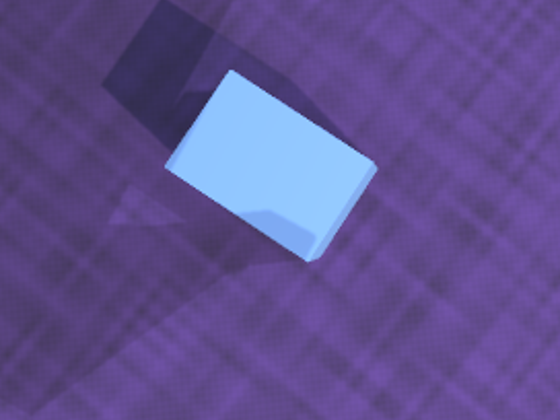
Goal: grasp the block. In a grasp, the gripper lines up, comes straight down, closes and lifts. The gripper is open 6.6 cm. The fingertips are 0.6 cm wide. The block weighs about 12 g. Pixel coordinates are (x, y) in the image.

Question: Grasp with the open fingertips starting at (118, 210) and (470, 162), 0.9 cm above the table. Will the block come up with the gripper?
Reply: Yes
